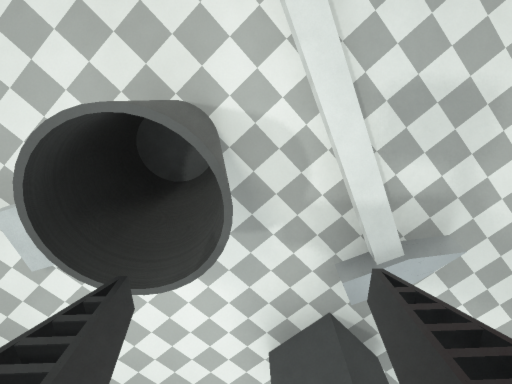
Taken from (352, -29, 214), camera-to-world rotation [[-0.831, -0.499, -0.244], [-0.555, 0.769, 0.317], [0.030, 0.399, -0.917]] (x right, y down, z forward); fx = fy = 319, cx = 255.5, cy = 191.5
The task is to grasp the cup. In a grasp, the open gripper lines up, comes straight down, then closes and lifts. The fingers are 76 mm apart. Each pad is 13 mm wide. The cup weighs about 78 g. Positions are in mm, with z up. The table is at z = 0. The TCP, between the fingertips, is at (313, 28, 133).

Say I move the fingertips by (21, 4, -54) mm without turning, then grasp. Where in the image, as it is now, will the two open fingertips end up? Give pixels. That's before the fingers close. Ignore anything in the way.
(124, 198) and (289, 194)

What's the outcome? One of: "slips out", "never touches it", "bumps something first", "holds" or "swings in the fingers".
holds
